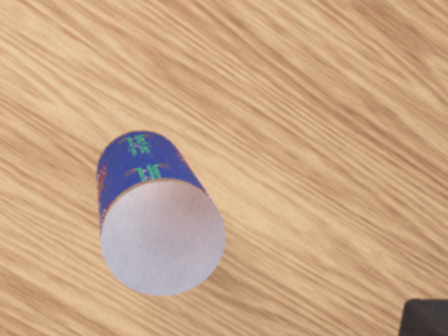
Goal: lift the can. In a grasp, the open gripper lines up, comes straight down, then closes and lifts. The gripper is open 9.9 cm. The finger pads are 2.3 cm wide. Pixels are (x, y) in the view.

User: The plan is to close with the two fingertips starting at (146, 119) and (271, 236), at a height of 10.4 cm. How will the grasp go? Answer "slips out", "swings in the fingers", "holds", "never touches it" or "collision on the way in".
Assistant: slips out
